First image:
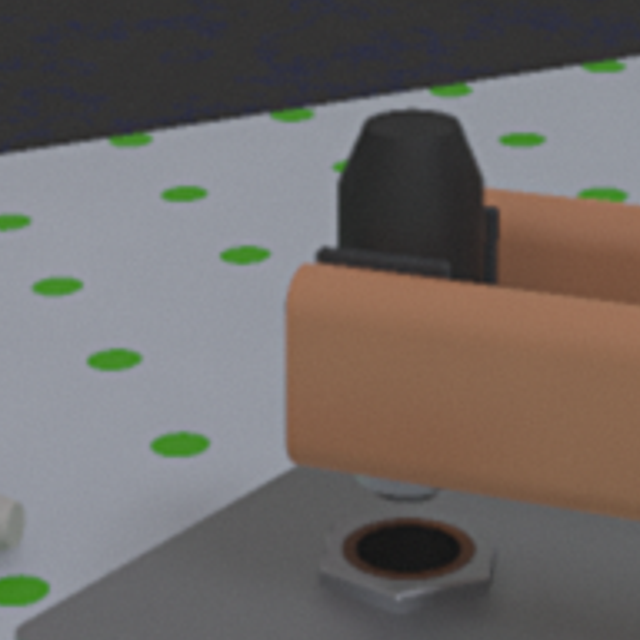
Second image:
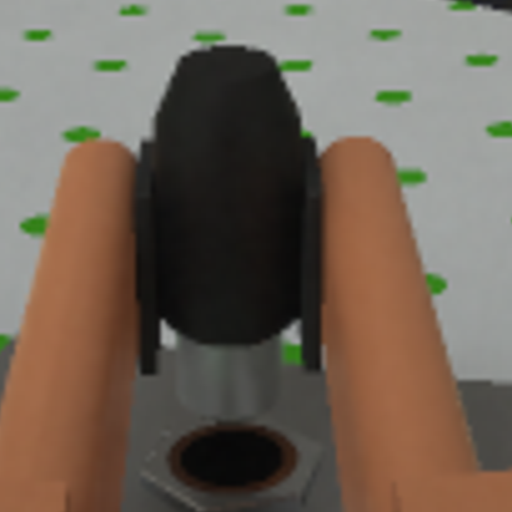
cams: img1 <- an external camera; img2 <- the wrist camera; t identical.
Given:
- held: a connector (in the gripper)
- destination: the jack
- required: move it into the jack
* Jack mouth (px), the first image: (408, 548)
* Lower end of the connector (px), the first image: (406, 486)
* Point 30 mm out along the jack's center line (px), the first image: (405, 319)
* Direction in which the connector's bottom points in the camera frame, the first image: [0.04, 0.91, 0.40]
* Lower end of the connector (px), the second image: (230, 403)
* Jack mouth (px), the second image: (232, 458)
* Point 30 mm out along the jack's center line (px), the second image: (226, 250)
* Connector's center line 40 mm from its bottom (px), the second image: (227, 107)
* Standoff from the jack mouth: 8.4 mm
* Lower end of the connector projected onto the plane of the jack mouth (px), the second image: (232, 457)
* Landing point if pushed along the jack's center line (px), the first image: (407, 548)
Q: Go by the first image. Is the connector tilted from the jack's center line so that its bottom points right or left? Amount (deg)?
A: Left, 1°
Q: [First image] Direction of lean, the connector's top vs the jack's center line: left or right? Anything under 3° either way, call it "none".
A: none
